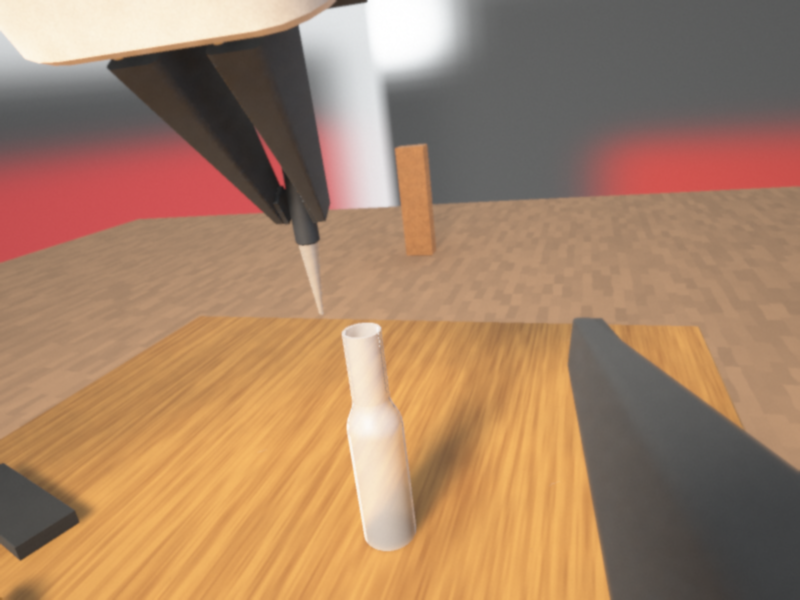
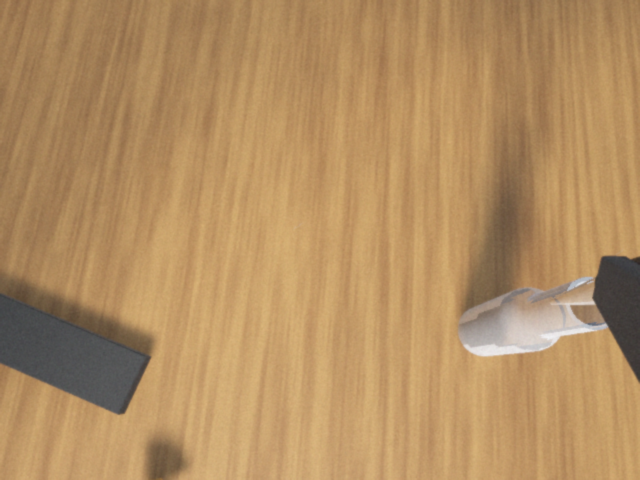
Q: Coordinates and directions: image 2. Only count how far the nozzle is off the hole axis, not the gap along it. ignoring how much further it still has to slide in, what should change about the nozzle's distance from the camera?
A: make it farther
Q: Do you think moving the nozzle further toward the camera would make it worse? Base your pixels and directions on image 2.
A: Yes
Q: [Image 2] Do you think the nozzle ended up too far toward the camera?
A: Yes
